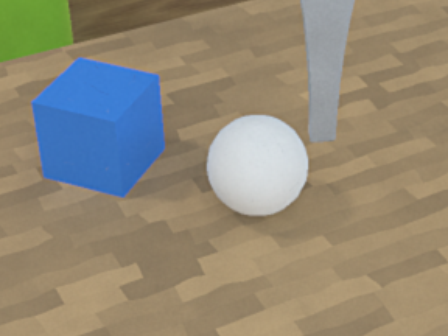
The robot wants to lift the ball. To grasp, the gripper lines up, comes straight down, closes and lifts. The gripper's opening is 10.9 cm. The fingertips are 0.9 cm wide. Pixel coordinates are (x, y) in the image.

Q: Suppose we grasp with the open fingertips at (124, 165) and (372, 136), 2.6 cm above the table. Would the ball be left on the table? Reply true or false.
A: false
